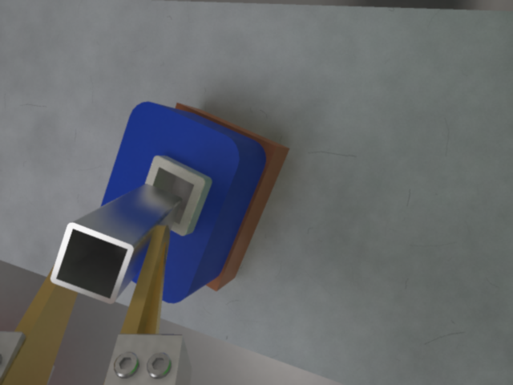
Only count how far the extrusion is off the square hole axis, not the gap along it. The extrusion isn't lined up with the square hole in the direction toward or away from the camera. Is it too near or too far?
Too far

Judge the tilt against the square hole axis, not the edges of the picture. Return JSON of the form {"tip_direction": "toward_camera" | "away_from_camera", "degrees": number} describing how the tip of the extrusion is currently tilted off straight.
{"tip_direction": "away_from_camera", "degrees": 19}

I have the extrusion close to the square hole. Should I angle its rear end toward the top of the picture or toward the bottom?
Top

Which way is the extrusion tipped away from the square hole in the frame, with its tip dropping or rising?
rising

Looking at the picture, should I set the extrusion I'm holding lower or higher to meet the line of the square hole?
higher

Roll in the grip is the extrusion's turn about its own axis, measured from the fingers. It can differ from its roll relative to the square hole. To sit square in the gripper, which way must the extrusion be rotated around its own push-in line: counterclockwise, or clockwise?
It must be rotated counterclockwise, by 21 degrees.

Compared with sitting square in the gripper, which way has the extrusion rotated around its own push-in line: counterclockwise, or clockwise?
It has rotated clockwise, by 21 degrees.

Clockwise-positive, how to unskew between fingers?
-21°
